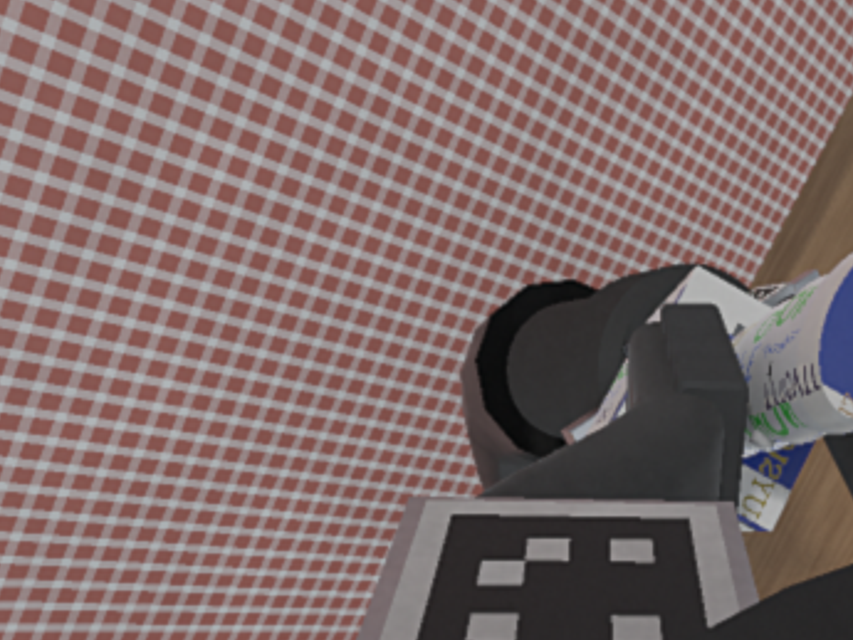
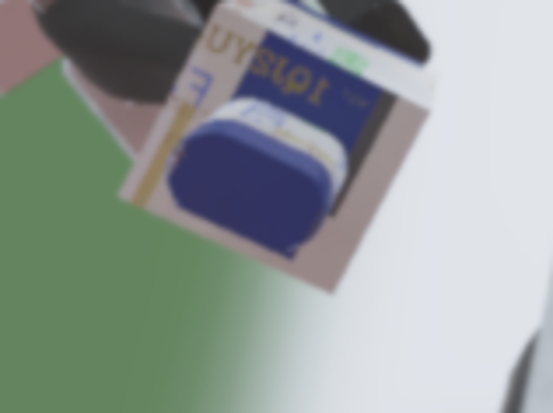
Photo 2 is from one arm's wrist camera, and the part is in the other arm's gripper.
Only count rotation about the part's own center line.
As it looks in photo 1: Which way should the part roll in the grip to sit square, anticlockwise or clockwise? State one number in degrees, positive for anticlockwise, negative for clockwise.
+27.1
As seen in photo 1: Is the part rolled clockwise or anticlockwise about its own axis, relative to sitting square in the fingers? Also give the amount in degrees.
clockwise, 27.1°
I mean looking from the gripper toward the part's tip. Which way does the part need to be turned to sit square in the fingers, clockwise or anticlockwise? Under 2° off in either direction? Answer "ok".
anticlockwise
